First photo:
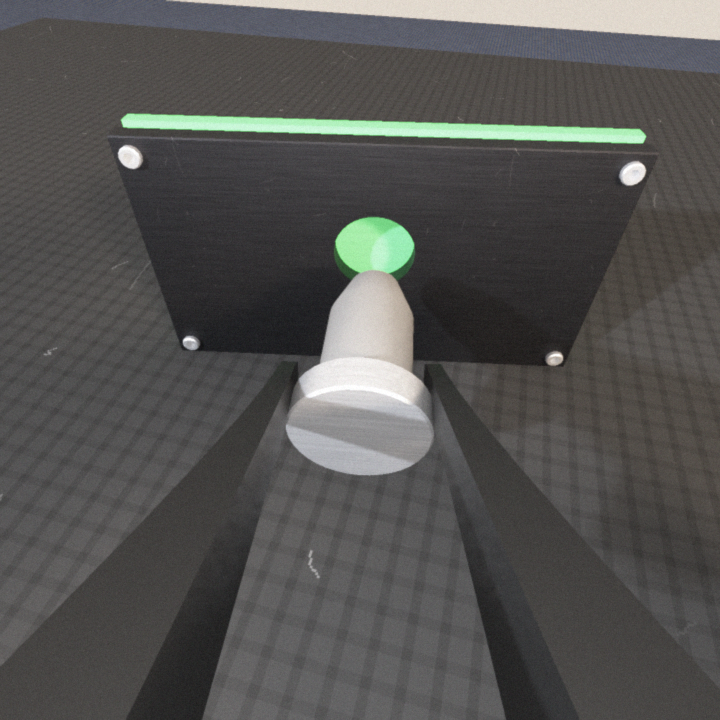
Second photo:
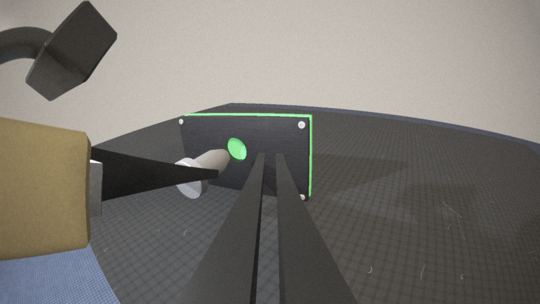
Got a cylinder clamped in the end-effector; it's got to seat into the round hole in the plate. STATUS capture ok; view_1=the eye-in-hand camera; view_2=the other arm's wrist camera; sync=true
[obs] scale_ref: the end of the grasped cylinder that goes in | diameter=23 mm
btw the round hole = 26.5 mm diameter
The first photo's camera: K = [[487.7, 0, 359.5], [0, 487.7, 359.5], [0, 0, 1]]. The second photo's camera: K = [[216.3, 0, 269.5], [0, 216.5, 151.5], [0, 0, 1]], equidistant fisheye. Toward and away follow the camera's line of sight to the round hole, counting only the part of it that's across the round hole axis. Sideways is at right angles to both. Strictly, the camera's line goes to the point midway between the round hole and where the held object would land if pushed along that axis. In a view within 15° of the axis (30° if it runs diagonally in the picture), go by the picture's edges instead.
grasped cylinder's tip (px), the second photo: (223, 156)

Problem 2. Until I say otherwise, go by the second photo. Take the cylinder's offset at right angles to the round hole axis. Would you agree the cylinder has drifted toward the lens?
Yes

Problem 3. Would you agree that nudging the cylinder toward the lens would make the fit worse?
Yes
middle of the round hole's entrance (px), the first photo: (374, 253)
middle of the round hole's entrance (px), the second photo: (235, 150)
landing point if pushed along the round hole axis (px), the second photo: (235, 148)
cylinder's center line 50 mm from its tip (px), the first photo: (359, 428)
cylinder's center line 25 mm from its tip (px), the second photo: (207, 167)

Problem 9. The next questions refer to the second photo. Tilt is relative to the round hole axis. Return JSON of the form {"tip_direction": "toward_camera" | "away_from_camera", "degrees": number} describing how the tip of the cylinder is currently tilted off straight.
{"tip_direction": "toward_camera", "degrees": 2}

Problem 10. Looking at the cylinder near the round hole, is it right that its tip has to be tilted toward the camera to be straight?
No
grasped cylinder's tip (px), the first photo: (374, 290)
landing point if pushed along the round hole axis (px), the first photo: (376, 248)

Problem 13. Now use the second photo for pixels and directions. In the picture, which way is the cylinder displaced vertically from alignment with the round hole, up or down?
Up
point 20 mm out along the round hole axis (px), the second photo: (224, 157)
